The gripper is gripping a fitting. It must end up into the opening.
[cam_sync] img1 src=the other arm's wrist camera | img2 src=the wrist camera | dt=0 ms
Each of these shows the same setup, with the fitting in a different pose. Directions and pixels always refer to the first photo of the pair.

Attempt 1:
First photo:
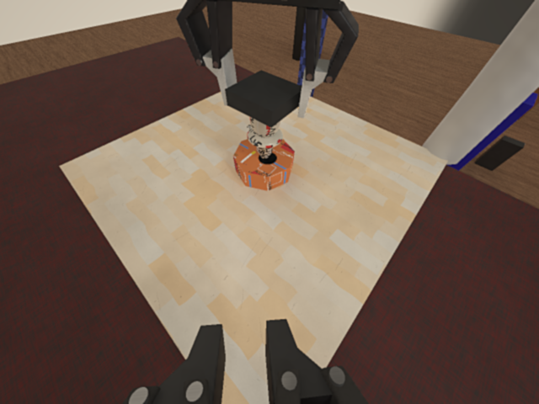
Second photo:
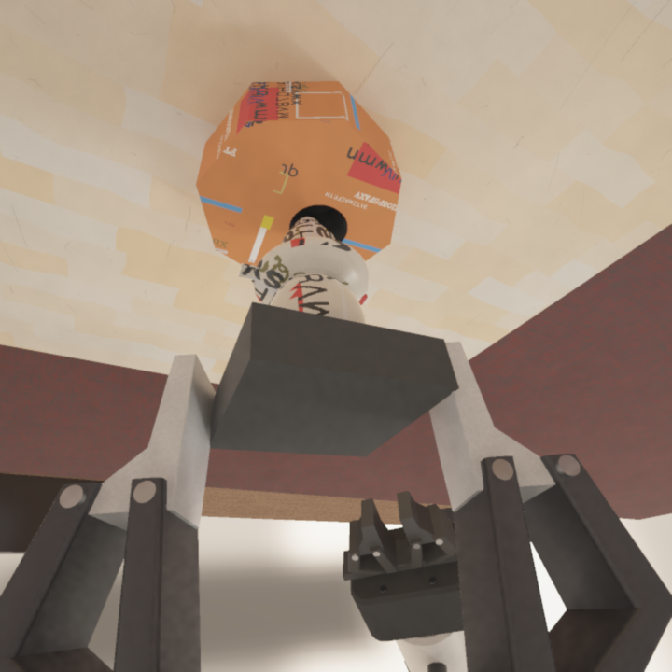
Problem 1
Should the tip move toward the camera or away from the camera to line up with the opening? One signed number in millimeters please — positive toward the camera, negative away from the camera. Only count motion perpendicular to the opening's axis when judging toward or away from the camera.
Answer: +3

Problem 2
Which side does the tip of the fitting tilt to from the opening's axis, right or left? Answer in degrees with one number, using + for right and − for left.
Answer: -1

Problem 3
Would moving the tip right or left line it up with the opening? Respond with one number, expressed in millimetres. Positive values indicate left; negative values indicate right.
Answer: -4

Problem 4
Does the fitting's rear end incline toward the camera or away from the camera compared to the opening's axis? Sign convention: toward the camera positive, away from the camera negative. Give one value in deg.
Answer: 0

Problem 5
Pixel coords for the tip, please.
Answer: x=264, y=155

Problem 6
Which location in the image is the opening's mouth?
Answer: x=267, y=157

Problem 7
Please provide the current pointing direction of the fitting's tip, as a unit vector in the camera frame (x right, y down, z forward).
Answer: [-0.04, 0.56, 0.83]

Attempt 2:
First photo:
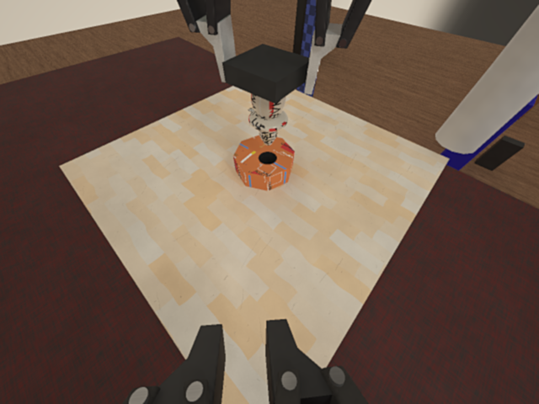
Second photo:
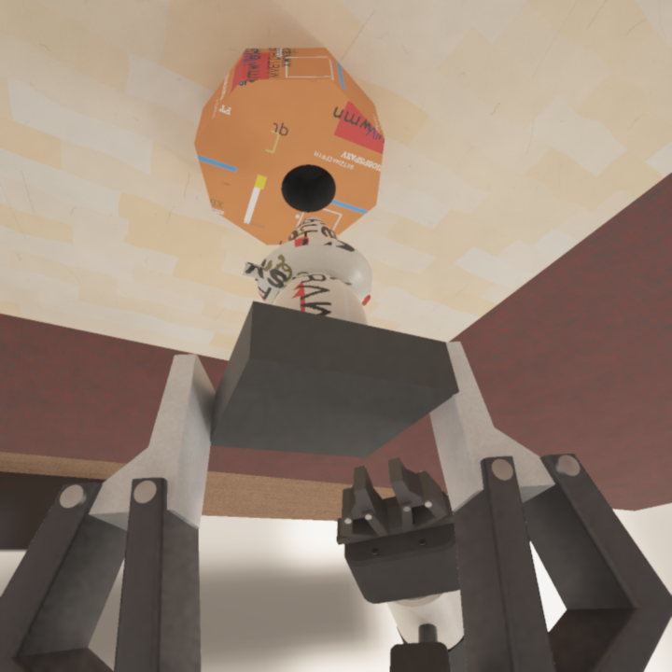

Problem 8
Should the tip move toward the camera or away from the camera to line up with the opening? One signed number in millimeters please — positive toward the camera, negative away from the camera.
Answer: 0

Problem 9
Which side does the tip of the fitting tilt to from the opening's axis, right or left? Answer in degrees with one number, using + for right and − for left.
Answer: 0

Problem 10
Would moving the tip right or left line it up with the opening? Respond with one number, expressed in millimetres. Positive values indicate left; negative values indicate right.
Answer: +1

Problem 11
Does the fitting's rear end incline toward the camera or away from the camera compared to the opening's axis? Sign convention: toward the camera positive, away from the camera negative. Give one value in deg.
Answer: 0

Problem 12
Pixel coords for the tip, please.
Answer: x=268, y=142

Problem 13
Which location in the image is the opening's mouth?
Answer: x=267, y=157

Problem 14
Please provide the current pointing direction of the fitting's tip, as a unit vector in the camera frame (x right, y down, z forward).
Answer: [-0.01, 0.56, 0.83]

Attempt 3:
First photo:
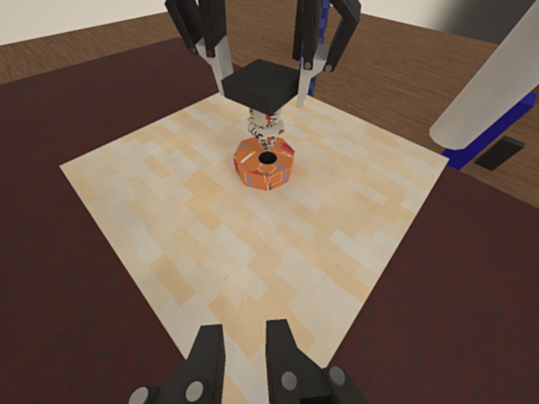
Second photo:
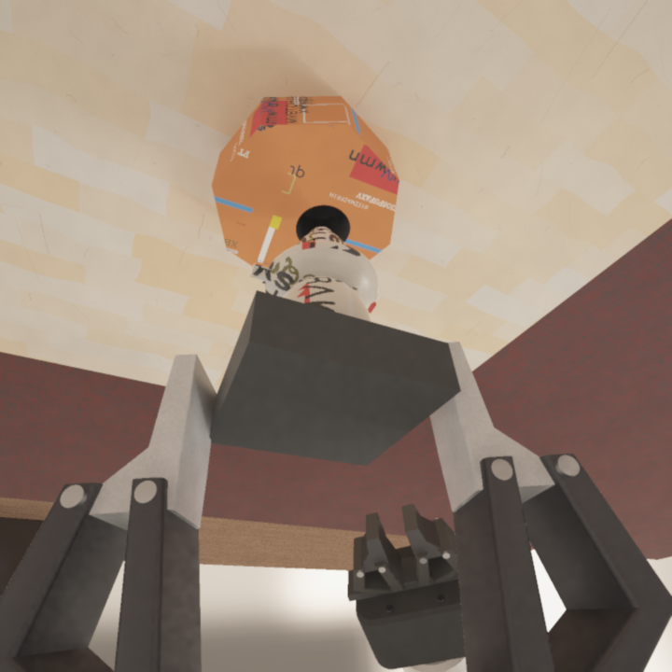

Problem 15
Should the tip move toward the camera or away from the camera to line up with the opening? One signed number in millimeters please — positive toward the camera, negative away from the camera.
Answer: +4

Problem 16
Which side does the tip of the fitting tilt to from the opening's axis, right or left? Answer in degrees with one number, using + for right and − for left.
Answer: +3

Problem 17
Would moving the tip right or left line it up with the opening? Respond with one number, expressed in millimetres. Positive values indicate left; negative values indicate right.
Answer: 0

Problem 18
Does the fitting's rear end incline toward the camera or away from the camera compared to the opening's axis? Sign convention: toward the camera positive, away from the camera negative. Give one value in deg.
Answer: +1

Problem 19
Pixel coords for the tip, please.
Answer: x=267, y=149

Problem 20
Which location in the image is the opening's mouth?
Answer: x=267, y=157

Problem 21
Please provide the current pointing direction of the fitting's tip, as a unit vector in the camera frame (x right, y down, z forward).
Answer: [0.04, 0.56, 0.83]

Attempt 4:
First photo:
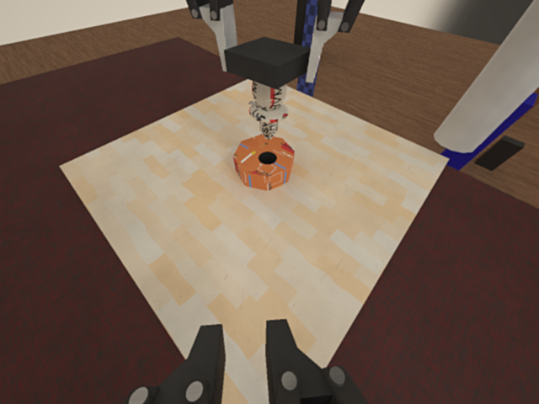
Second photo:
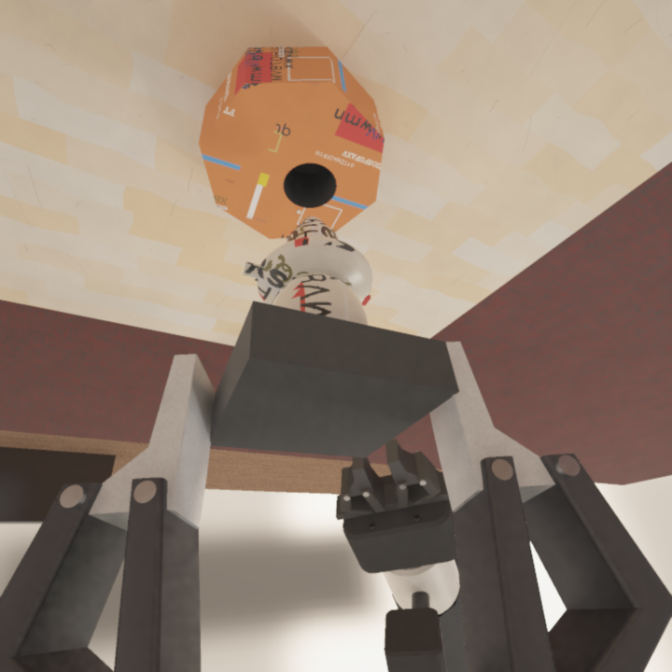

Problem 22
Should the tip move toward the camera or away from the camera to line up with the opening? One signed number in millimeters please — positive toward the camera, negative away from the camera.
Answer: +3

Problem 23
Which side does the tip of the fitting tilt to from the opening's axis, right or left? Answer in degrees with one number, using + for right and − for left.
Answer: -1

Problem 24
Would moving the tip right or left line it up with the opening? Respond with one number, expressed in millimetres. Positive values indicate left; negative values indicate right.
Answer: +1

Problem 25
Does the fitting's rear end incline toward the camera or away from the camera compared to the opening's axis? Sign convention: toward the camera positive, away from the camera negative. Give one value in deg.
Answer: -3

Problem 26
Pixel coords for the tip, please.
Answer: x=268, y=137

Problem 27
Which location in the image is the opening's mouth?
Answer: x=267, y=157

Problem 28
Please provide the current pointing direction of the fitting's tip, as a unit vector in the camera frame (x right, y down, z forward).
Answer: [-0.02, 0.61, 0.79]
